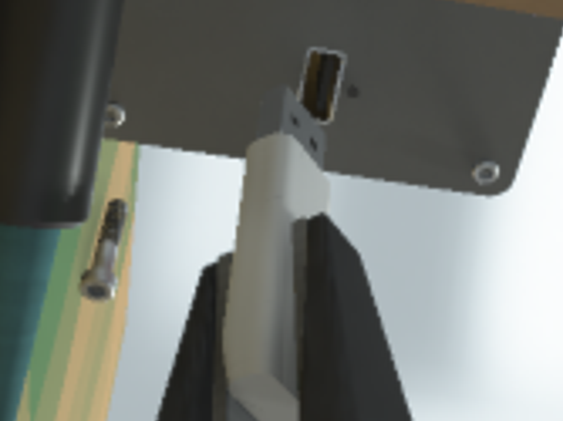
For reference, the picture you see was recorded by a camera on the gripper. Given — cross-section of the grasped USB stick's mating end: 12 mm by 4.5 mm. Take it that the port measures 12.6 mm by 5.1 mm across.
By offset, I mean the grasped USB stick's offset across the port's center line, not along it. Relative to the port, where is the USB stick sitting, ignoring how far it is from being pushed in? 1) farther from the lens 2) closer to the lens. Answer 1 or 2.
1
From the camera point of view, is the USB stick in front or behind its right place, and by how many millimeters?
Behind, 1.1 mm
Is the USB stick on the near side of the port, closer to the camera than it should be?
No
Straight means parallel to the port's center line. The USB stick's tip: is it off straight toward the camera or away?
Toward, by 7°.
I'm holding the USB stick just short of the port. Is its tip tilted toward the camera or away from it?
Toward the camera.
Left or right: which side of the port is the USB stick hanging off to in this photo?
left
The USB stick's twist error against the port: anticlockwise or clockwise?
The twist error is anticlockwise.
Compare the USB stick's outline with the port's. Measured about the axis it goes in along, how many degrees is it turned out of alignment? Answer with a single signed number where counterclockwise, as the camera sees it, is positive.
+41 degrees
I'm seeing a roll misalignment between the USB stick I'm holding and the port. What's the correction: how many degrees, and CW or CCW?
41° CW
